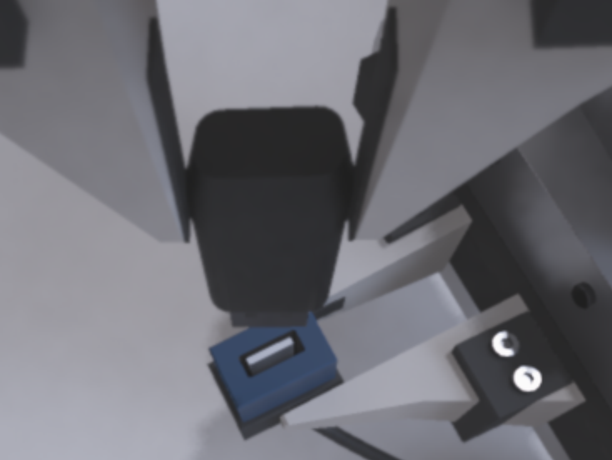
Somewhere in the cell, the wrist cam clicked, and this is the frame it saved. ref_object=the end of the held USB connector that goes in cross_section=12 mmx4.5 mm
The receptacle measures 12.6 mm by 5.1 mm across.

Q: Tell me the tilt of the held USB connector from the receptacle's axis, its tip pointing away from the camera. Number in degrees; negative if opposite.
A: +1.3
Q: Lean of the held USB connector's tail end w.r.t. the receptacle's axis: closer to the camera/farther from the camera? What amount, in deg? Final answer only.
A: closer, 1.3°
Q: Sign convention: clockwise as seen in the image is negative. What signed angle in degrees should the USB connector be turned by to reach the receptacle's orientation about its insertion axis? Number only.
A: 26.7
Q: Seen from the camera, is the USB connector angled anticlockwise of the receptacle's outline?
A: No
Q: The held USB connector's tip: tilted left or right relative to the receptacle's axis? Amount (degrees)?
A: left, 2.5°
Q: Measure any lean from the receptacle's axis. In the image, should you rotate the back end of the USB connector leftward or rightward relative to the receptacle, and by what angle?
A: Leftward, 2.5°
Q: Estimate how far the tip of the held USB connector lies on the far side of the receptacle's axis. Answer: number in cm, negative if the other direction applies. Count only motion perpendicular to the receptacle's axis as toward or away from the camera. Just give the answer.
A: -0.16
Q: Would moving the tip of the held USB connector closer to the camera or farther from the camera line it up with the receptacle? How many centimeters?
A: farther, 0.16 cm
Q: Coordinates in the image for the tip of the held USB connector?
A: (269, 314)
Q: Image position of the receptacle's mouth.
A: (271, 353)
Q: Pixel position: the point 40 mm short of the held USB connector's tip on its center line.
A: (268, 177)
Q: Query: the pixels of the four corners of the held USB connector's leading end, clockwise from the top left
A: (232, 301), (306, 300), (306, 327), (231, 327)
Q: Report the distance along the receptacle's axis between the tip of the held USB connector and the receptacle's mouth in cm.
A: 2.53 cm
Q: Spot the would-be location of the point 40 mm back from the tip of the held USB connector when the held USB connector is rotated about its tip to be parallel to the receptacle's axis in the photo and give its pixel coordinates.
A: (250, 172)
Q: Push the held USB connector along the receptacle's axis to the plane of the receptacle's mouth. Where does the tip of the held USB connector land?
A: (275, 360)
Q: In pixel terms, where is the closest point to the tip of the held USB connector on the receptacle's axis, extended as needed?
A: (264, 305)
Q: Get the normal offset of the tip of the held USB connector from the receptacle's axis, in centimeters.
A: 0.17 cm
